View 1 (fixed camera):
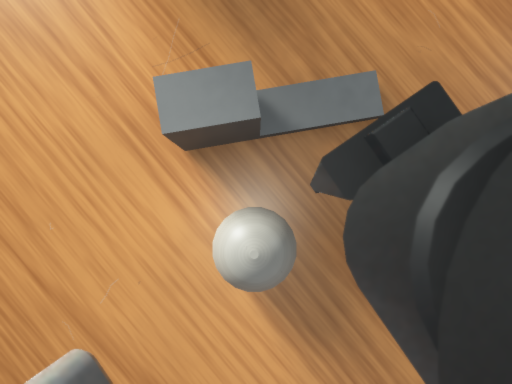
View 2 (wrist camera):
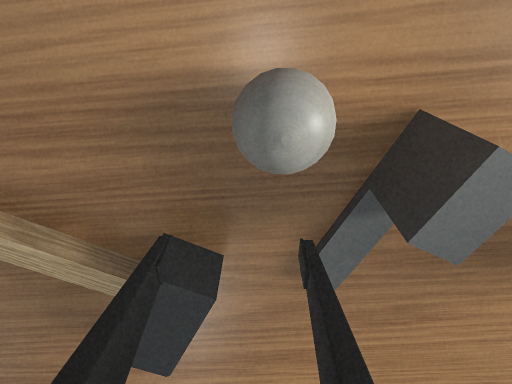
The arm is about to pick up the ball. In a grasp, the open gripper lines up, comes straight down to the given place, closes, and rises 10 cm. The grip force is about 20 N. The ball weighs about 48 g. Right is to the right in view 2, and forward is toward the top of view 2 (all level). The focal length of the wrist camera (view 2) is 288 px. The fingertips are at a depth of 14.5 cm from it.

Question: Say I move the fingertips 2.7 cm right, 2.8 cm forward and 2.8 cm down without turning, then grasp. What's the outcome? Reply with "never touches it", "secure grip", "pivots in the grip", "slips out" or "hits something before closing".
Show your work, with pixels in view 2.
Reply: Open fingertips: [229, 169] and [346, 172]
Their height above the table: 3.4 cm
Way in: clear.
The fingers overlap it by 1.2 cm from their tips.
They meet a corner or a slope.
That's too steep for friction to hold.
Answer: slips out

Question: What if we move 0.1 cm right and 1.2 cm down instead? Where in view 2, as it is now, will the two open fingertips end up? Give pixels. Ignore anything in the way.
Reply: [180, 229] and [297, 232]

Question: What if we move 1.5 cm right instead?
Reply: [203, 244] and [328, 247]
